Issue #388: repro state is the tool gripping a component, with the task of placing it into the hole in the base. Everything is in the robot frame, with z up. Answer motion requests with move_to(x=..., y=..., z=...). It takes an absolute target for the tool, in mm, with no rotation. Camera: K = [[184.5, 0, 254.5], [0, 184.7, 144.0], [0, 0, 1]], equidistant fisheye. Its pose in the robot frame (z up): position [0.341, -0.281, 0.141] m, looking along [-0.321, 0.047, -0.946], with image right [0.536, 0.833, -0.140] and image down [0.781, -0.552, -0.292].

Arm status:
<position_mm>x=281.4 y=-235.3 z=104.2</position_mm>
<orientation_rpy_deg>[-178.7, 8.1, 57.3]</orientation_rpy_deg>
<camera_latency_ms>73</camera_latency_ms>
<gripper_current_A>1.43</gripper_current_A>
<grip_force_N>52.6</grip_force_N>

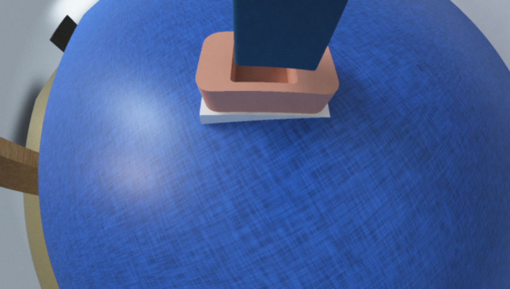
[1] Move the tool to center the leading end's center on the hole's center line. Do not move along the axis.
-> move_to(x=273.1, y=-234.7, z=104.8)
